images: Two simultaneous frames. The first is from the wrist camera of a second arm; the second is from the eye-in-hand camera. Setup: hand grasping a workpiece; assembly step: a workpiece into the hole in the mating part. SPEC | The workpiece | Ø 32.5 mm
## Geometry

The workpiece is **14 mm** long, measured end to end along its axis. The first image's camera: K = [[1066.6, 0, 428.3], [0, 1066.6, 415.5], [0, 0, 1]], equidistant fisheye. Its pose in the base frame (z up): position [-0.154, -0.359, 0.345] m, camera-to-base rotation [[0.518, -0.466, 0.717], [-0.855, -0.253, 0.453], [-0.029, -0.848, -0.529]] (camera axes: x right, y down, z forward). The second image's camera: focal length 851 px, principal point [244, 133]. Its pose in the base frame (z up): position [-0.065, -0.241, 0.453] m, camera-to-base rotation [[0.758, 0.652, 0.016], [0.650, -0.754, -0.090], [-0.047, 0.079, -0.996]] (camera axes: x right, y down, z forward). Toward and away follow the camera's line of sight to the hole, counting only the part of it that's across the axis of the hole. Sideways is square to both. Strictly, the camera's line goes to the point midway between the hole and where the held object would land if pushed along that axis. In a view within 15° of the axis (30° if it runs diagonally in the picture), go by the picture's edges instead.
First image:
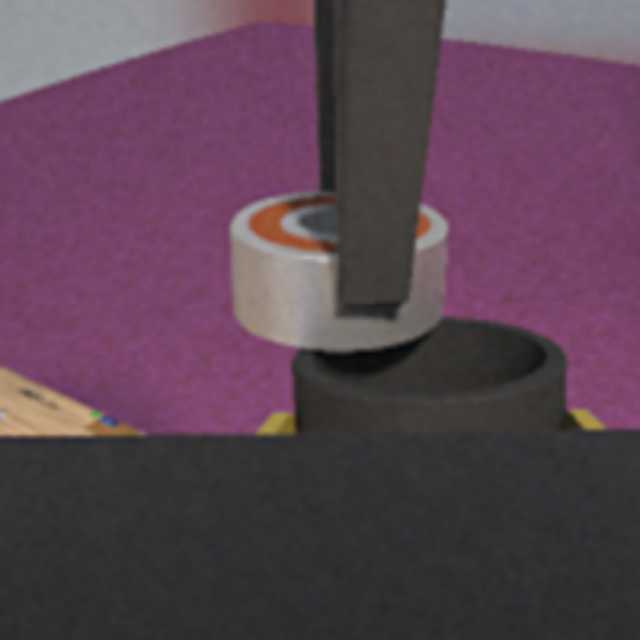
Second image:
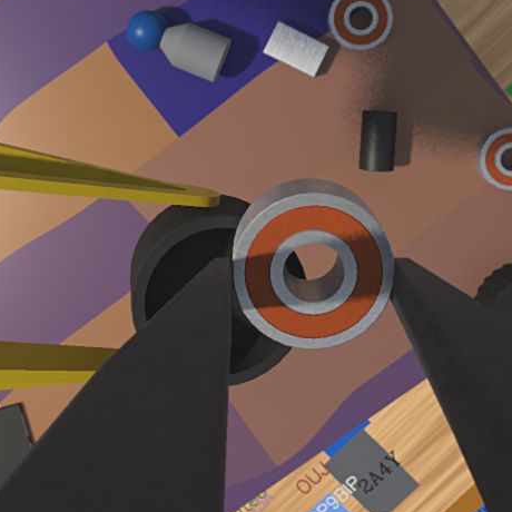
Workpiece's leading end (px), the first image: [338, 305]
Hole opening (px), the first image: [429, 353]
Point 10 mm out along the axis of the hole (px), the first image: [428, 284]
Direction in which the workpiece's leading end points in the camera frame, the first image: [-0.04, 0.88, 0.48]
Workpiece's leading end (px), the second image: [308, 252]
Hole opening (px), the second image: [221, 302]
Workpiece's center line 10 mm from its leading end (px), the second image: [312, 266]
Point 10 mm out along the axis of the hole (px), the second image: [226, 318]
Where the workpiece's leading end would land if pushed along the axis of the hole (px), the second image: [305, 249]
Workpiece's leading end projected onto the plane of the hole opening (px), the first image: [338, 322]
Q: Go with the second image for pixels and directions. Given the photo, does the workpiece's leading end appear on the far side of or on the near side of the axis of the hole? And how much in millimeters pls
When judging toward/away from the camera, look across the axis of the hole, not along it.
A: Near side, 1.1 mm
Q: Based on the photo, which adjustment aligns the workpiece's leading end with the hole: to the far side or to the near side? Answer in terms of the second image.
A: Far side
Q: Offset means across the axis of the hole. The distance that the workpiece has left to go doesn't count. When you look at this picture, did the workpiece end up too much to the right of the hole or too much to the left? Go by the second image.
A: right
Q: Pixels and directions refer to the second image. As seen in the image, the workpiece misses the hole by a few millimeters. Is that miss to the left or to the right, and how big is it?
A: To the right, 21.6 mm
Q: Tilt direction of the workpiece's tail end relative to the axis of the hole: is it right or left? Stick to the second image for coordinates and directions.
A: Left
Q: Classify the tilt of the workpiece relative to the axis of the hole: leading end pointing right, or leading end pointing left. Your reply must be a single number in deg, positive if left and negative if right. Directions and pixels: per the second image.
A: -8.0
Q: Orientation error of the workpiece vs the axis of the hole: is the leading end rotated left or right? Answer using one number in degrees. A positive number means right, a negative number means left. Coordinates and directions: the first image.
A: -2.8
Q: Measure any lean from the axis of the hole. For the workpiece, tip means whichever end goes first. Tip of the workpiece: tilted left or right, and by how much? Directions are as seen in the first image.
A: Left by 2.8°
